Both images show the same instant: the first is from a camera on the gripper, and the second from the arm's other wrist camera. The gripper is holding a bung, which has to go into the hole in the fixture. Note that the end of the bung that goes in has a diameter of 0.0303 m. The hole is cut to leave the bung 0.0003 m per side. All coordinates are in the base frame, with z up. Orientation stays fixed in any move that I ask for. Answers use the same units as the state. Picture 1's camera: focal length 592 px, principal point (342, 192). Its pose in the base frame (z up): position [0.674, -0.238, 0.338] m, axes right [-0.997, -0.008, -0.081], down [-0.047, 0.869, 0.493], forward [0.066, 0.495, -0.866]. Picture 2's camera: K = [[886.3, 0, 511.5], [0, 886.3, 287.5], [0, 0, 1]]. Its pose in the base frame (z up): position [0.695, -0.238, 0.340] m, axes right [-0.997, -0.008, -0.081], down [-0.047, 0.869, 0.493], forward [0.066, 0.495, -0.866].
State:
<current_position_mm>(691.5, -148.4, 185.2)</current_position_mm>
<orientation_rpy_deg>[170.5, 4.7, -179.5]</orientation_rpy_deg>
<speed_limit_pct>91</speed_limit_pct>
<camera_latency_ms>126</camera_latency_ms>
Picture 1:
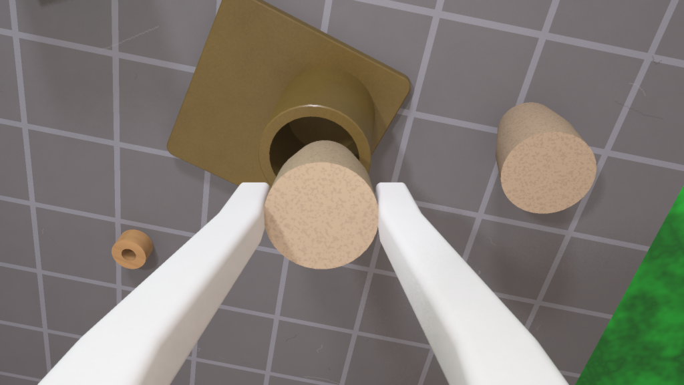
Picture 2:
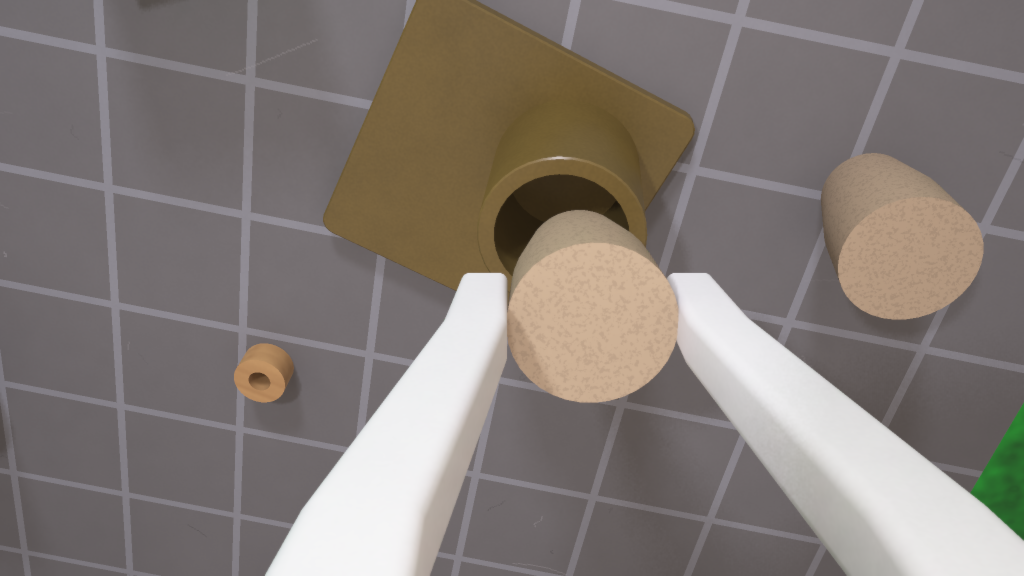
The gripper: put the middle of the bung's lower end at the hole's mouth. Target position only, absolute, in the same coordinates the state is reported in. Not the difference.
(695.6, -152.3, 181.8)
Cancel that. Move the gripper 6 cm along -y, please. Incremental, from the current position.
(0.0, -60.0, 0.0)
